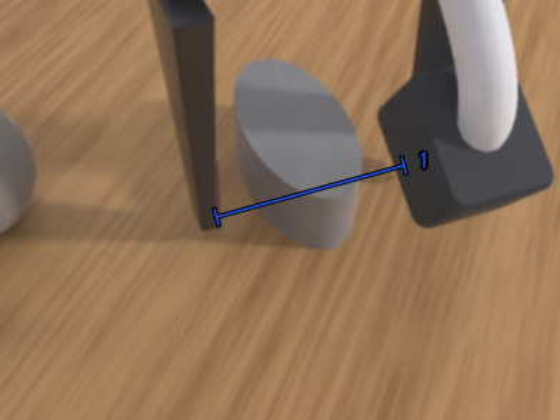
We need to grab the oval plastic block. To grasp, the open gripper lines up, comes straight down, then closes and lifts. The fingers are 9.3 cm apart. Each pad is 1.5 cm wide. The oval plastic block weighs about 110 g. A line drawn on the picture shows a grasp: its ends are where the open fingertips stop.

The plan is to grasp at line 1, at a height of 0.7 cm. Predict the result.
It's held firmly, and lifts cleanly.
